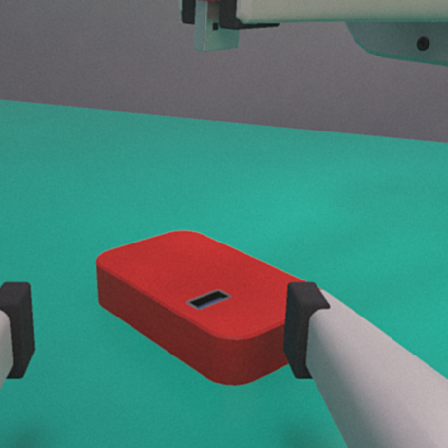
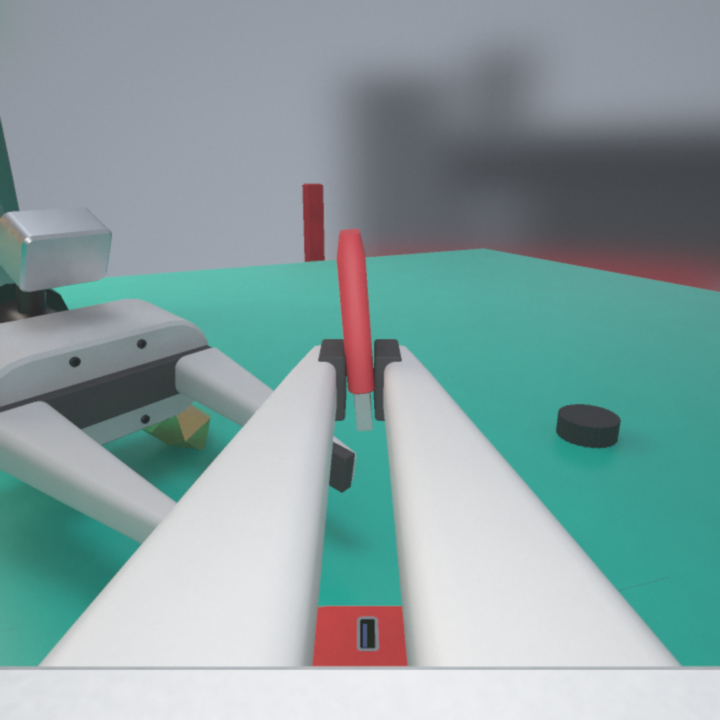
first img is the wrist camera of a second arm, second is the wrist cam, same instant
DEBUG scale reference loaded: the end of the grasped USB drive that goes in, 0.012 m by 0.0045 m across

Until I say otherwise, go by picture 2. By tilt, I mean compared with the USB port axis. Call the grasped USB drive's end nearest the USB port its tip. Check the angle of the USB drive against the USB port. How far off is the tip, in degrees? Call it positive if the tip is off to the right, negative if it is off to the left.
+4°
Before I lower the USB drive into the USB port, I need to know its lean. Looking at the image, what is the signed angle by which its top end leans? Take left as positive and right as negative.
4°
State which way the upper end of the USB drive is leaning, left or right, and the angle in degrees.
Left, 4 degrees
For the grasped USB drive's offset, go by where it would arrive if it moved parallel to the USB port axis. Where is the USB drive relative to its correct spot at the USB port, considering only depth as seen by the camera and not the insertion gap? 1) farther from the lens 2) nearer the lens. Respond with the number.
1
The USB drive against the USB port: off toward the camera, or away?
away
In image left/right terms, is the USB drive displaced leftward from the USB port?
Yes
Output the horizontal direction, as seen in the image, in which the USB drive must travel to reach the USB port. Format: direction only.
right
